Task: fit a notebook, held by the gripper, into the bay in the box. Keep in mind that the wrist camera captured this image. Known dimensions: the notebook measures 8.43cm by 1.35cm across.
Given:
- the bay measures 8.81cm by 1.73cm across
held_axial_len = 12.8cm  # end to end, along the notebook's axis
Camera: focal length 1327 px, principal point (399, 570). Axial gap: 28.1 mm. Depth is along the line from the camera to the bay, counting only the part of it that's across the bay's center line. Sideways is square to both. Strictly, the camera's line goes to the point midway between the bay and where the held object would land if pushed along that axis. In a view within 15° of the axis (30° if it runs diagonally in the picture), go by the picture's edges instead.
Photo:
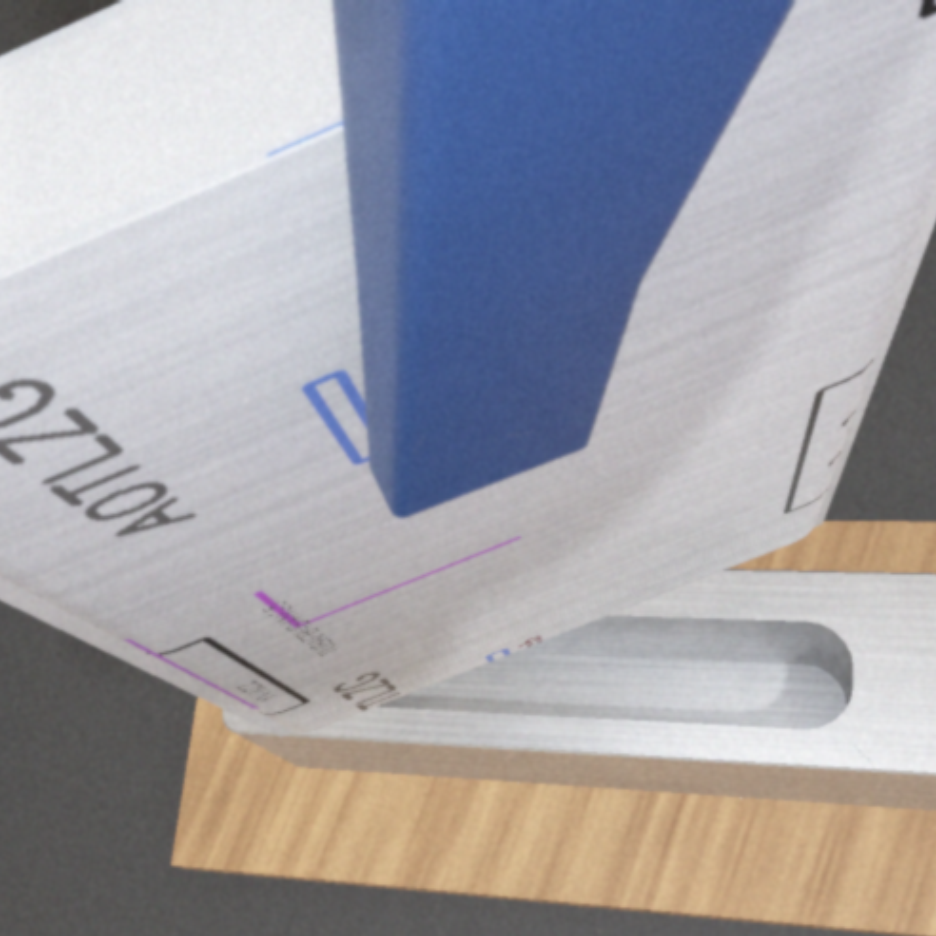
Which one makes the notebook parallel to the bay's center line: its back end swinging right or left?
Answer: left
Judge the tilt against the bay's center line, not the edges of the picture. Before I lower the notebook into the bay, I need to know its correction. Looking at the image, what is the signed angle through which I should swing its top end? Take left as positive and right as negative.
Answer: 2°
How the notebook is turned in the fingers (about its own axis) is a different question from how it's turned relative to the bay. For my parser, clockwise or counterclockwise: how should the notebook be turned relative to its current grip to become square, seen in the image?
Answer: counterclockwise
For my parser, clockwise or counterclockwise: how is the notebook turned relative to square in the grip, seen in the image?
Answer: clockwise
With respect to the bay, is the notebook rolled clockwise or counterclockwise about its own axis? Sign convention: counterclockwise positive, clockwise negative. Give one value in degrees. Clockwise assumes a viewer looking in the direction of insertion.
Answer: 25
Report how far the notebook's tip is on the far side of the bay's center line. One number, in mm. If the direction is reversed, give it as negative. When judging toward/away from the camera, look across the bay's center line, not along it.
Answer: 3.1
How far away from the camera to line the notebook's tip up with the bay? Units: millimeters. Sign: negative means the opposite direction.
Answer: -3.1
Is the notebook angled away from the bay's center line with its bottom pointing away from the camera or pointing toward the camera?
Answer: away
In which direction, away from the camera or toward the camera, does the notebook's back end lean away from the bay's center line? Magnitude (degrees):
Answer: toward, 5 degrees
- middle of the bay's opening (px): (568, 664)
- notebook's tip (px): (535, 595)
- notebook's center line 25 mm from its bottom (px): (516, 548)
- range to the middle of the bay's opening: 21.9 cm
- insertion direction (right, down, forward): [0.27, 0.32, 0.91]
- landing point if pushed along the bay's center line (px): (564, 646)
